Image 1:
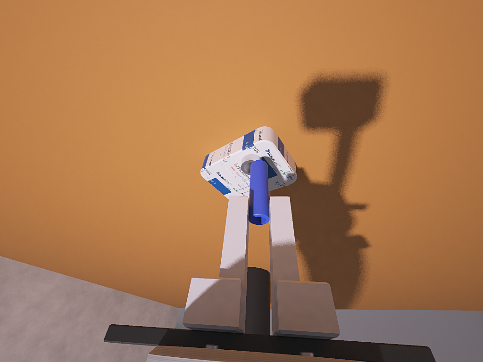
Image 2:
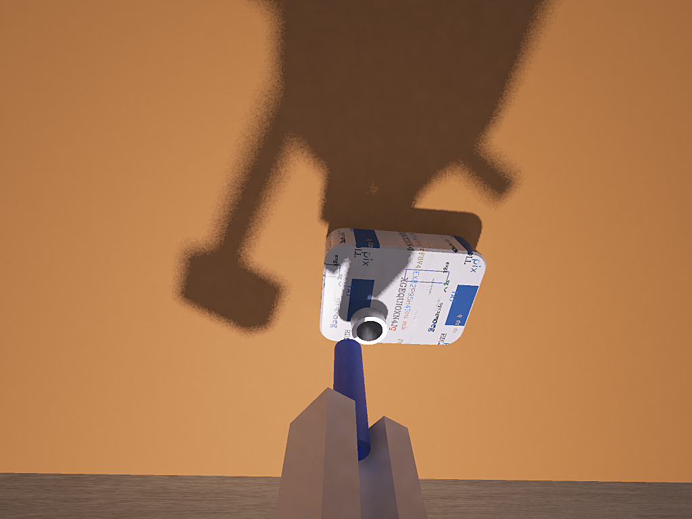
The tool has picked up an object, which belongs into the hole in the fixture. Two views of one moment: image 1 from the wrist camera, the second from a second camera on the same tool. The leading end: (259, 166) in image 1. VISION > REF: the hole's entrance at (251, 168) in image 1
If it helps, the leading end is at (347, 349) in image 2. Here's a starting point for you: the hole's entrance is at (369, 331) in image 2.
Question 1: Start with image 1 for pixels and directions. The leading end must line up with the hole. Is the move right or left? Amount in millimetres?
Left, 5.7 mm
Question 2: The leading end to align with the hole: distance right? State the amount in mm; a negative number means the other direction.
-5.7
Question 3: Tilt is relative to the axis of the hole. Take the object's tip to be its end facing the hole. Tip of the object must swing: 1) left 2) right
2
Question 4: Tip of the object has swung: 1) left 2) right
1
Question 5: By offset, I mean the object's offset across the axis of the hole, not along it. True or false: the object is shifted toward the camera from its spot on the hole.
True
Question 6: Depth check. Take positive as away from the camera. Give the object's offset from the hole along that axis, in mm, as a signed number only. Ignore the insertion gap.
-10.2
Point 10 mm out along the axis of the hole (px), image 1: (250, 177)
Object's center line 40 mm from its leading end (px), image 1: (258, 211)
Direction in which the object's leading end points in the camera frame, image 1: [0.06, -0.75, 0.66]
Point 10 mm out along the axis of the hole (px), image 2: (372, 346)
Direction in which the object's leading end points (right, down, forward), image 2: [-0.02, -0.44, 0.90]
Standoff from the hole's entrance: 7.5 mm
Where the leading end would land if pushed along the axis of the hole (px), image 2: (347, 338)
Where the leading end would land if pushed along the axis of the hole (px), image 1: (259, 159)
